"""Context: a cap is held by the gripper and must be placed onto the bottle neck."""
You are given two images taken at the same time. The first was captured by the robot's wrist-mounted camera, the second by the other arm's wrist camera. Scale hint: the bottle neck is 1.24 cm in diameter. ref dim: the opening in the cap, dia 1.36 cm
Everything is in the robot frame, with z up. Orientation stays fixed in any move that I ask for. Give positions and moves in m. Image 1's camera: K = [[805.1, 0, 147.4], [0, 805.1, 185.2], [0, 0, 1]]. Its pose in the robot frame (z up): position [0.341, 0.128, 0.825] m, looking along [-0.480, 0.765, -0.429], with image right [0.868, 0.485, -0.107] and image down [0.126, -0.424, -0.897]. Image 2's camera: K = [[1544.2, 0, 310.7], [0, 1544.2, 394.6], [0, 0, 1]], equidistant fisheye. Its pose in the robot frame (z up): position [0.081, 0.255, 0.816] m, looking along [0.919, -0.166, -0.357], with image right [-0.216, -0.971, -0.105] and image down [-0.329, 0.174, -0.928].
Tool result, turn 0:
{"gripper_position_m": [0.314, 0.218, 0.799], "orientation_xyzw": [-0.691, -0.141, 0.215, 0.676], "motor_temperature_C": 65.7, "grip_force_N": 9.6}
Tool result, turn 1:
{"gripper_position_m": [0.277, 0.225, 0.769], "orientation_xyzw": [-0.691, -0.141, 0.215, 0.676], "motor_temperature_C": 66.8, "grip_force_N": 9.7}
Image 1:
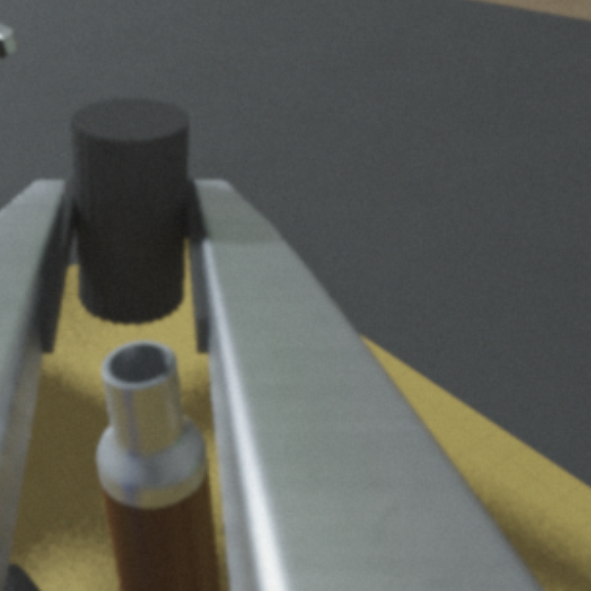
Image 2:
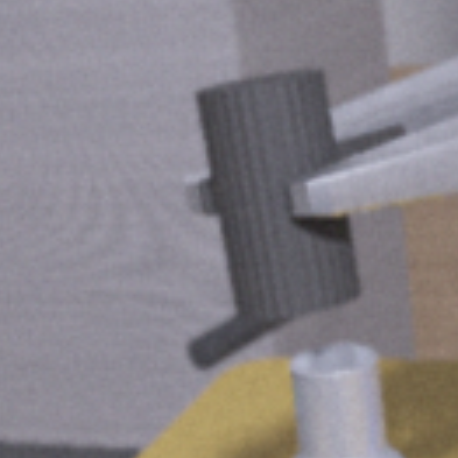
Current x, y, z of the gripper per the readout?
[0.277, 0.225, 0.769]

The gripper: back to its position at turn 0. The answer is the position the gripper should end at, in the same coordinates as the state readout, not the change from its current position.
[0.314, 0.218, 0.799]

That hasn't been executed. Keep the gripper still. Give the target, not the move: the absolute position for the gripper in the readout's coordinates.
[0.277, 0.225, 0.769]
